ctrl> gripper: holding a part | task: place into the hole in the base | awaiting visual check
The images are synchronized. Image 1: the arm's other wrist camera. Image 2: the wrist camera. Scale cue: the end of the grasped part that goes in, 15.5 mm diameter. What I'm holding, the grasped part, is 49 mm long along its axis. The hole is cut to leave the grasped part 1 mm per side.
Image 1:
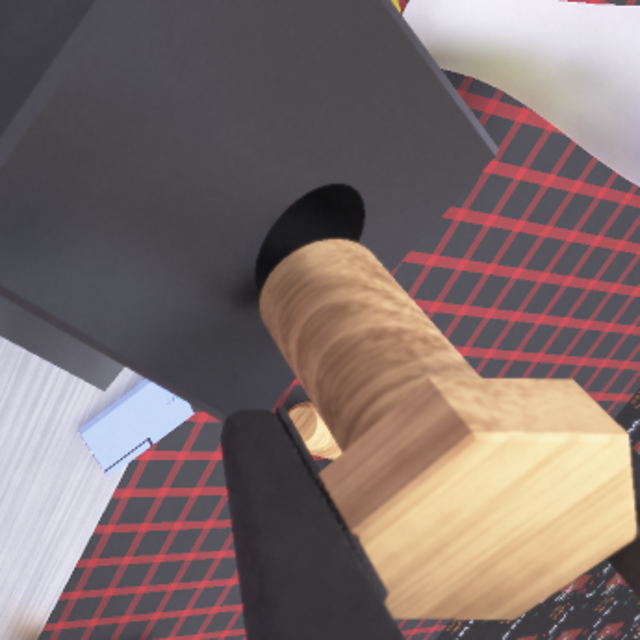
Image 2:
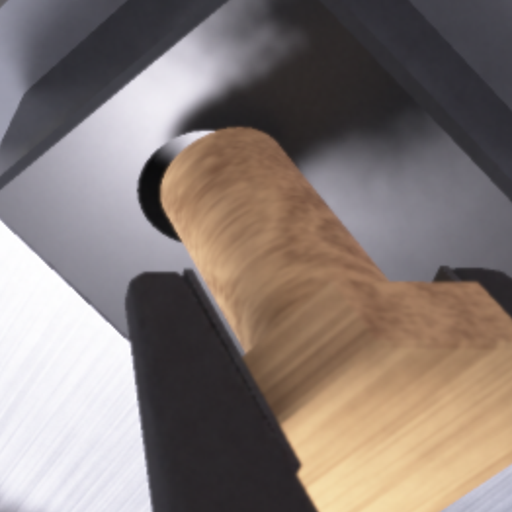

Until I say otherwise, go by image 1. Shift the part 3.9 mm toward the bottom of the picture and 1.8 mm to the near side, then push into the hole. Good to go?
No. That move goes the wrong way. Swing the part's tail end 10° toward the top of the picture and 19° to the far side, pivoting on its tip. Shift the part 3.9 mm toward the top of the picture and 1.8 mm to the near side. Then slide it straight in.
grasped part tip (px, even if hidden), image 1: [314, 286]
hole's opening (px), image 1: [310, 246]
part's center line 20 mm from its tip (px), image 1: [373, 367]
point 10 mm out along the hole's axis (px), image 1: [364, 280]
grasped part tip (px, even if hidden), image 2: [216, 173]
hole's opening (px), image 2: [204, 190]
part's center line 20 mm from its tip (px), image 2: [276, 261]
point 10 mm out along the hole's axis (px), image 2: [201, 226]
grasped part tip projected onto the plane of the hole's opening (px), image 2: [217, 162]
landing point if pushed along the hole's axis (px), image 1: [298, 275]
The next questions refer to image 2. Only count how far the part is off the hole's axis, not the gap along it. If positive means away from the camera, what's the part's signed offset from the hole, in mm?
-4.1 mm
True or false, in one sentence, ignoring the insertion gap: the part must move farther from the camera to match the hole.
True, it must move farther from the camera.
